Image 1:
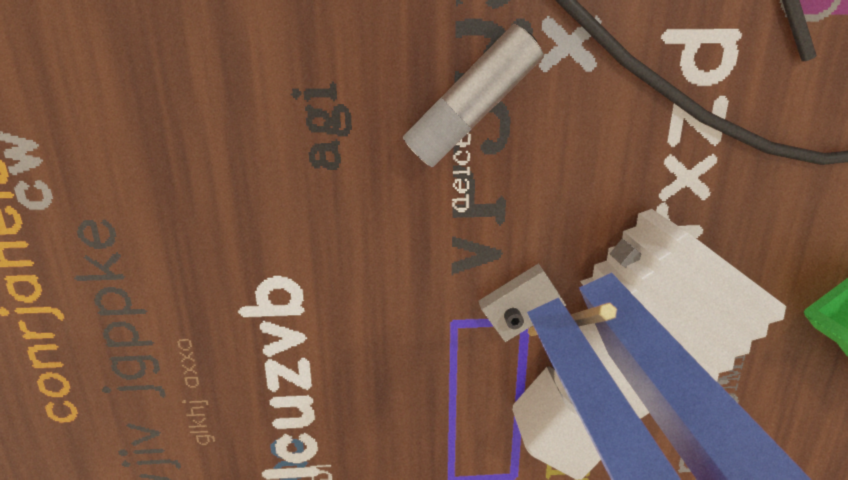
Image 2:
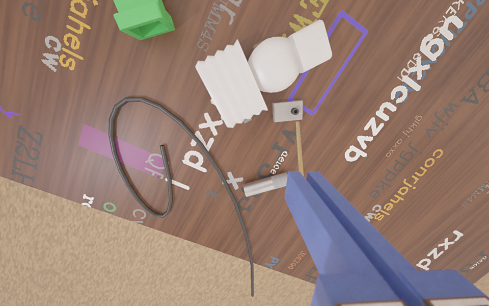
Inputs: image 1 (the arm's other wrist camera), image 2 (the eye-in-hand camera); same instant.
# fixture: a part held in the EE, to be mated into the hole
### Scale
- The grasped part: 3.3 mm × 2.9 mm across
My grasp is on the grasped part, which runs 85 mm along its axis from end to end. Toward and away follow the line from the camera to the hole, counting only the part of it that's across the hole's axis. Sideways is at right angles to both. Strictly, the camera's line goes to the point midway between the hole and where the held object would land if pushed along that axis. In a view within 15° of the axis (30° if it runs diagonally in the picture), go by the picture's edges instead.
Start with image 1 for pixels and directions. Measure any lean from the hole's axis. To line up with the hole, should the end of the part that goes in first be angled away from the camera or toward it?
toward

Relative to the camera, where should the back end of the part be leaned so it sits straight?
Away from the camera

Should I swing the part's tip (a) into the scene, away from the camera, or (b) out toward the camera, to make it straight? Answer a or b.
b

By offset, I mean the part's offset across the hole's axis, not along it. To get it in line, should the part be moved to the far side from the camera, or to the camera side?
To the far side from the camera, 6.5 mm.

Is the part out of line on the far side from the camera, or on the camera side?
On the camera side, 6.5 mm.

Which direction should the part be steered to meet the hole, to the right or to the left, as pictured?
It should be steered to the left.

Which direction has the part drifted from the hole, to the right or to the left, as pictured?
It has drifted to the right.
